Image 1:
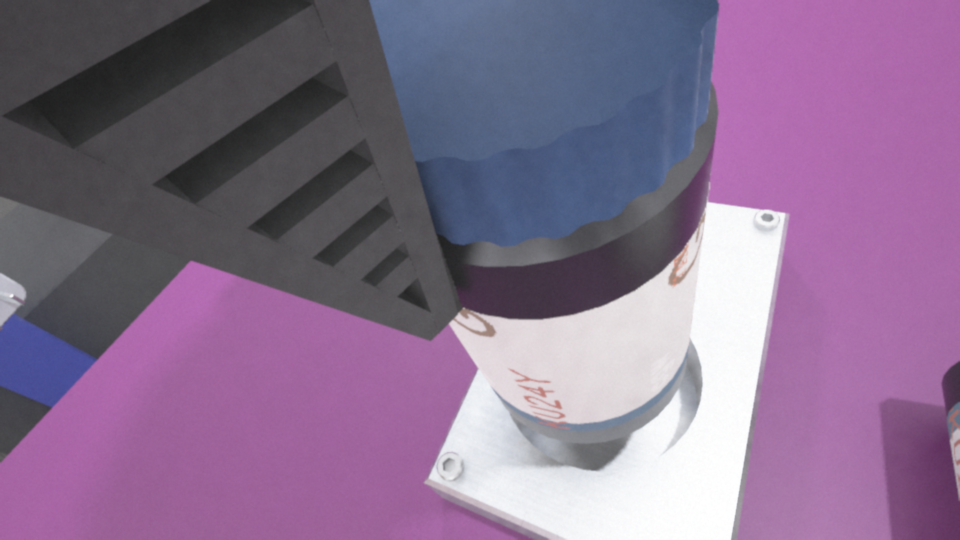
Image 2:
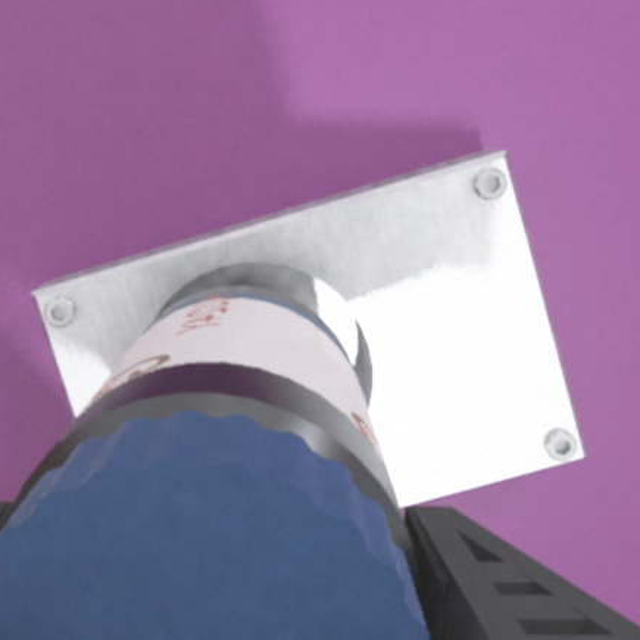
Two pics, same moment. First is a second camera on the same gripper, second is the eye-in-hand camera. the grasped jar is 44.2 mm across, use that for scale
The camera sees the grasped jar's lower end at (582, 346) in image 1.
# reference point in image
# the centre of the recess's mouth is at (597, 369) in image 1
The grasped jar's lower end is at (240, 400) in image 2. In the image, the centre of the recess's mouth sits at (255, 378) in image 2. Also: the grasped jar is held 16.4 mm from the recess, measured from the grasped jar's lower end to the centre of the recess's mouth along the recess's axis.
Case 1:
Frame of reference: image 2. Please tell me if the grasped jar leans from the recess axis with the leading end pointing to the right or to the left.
right
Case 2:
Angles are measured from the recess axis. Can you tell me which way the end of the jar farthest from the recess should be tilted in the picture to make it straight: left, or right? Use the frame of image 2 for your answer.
Right
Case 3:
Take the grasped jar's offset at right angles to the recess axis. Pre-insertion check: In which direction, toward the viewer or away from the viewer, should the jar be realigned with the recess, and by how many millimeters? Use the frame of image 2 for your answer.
Away from the viewer, 1 mm
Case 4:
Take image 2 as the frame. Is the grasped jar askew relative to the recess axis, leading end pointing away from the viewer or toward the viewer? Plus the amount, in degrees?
0.0°
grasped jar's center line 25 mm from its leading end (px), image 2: (230, 451)
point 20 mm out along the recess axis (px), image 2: (255, 410)
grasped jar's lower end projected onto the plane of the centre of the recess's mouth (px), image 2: (241, 374)
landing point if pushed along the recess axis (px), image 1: (587, 376)
